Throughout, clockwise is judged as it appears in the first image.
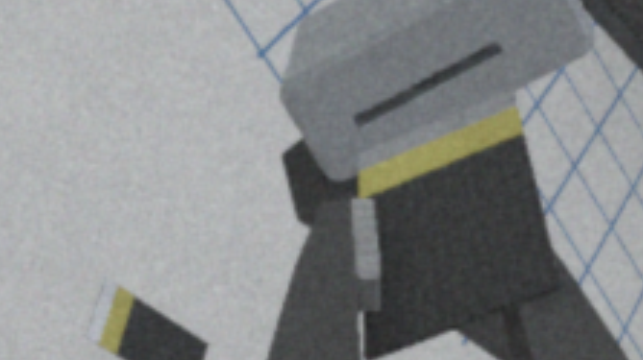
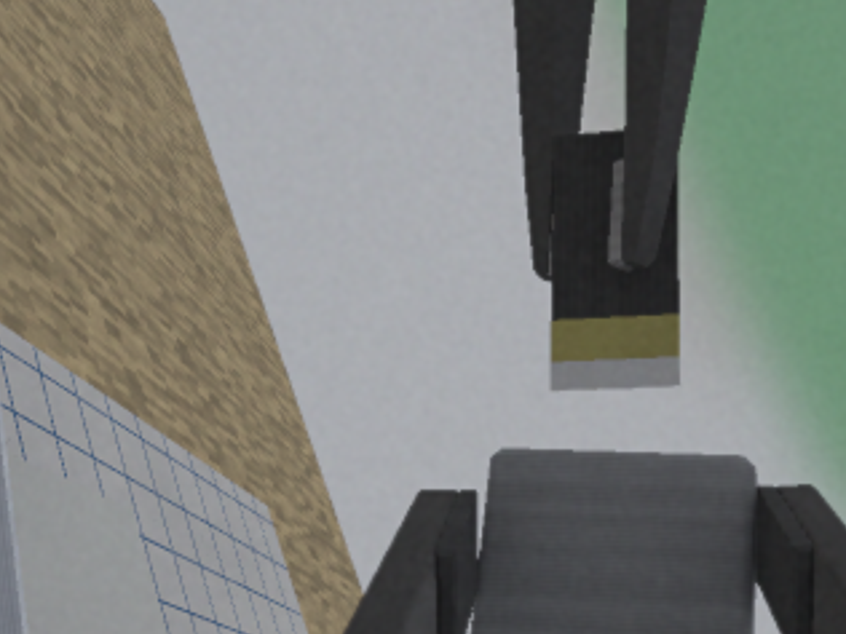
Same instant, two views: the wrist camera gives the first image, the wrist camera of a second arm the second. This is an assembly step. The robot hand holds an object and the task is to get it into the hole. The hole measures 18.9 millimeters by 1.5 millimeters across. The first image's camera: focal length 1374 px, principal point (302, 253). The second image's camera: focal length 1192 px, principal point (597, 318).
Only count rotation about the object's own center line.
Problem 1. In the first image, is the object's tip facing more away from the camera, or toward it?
away
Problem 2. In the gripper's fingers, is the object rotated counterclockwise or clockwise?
counterclockwise
